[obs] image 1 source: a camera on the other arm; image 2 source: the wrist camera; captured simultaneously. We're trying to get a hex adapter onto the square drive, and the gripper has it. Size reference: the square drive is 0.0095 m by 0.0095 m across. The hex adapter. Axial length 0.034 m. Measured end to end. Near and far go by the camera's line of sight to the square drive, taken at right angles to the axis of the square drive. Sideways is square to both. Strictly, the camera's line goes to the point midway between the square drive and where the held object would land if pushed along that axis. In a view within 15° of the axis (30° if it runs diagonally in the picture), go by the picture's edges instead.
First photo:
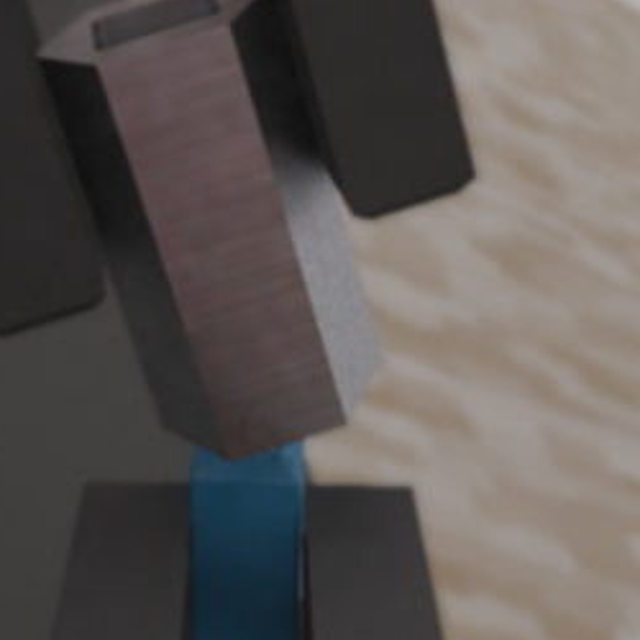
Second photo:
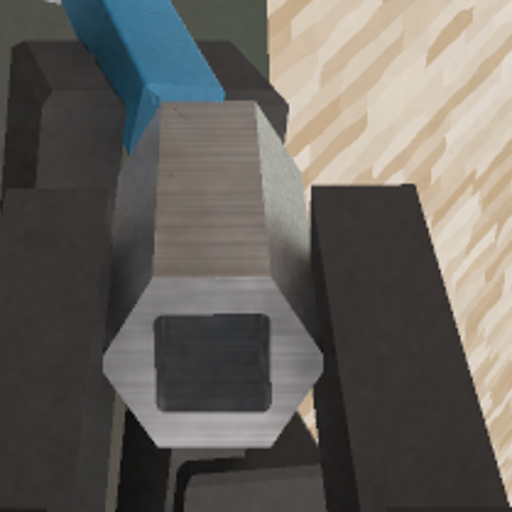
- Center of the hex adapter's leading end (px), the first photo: [274, 396]
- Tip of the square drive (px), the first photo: [248, 434]
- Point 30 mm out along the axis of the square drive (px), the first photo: [247, 114]
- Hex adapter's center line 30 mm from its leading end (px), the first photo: [170, 70]
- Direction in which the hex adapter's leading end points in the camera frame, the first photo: [0.28, 0.89, 0.35]
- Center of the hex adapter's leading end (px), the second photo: [209, 171]
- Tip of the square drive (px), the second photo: [180, 131]
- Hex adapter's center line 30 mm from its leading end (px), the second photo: [212, 333]
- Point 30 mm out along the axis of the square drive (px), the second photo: [263, 293]
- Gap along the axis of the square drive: 5 mm
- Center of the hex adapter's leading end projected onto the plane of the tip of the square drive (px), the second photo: [196, 147]
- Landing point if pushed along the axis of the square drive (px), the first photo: [273, 448]
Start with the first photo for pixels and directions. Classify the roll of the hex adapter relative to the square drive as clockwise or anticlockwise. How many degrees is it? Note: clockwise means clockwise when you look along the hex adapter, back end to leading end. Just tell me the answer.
Anticlockwise, 13°
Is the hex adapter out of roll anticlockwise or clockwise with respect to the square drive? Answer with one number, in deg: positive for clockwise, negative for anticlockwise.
-13
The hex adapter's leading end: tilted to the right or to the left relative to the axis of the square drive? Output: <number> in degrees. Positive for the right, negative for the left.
16
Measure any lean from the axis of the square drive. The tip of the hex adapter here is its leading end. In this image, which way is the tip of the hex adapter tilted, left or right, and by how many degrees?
Right, 16 degrees
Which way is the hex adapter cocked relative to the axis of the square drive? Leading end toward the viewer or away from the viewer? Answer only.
Toward
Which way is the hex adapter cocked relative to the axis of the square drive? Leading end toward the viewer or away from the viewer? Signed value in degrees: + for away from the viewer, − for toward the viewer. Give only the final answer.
-2
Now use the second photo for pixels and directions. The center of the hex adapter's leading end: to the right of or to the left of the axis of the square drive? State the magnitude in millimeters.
Right, 1 mm
